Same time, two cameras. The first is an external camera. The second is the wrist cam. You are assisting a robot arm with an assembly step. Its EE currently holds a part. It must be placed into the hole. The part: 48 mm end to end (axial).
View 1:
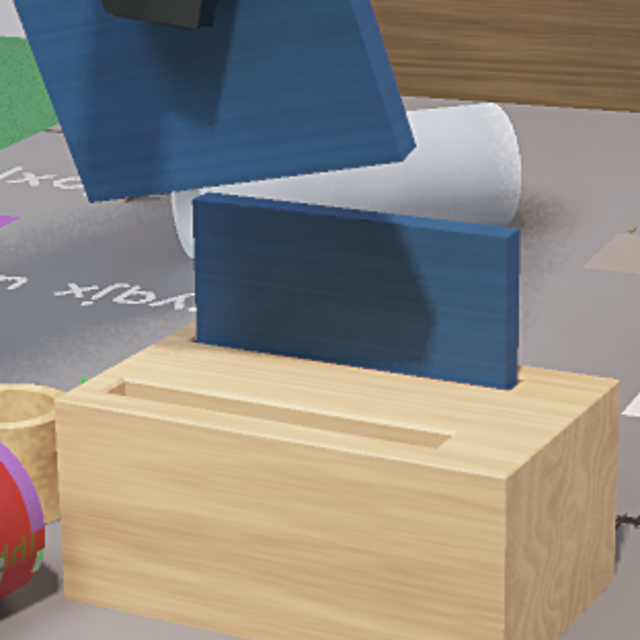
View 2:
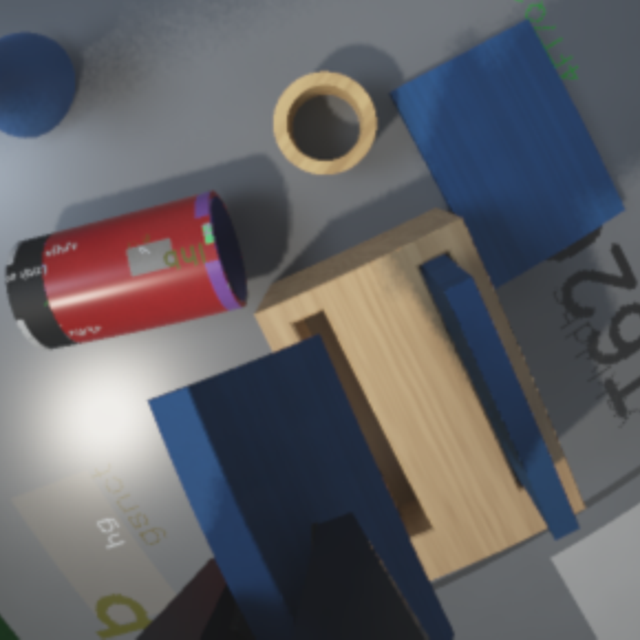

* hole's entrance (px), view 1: x=272, y=411
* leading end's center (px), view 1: x=247, y=176
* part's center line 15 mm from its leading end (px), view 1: x=219, y=98
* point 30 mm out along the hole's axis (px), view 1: x=269, y=250
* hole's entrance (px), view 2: x=367, y=435
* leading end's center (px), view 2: x=375, y=499
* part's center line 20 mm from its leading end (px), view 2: x=344, y=545
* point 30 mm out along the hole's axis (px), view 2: x=373, y=492
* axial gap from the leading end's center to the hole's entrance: 42.4 mm
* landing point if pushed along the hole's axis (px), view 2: x=365, y=415
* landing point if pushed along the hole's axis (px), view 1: x=252, y=403
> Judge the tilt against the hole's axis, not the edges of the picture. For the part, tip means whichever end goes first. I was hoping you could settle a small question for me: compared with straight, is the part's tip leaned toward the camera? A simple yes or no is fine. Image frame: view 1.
No
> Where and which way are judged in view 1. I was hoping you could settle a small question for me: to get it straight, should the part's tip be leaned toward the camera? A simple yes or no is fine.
Yes
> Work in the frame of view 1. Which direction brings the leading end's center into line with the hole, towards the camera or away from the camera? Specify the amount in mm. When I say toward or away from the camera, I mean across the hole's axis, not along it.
4.1 mm towards
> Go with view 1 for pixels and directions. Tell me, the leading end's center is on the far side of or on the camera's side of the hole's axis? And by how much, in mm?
4.1 mm to the far side
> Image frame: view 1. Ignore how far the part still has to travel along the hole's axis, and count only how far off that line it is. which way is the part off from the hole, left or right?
left
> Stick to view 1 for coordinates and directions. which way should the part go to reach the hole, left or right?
right
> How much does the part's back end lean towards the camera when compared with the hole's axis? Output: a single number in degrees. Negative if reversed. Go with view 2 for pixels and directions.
9
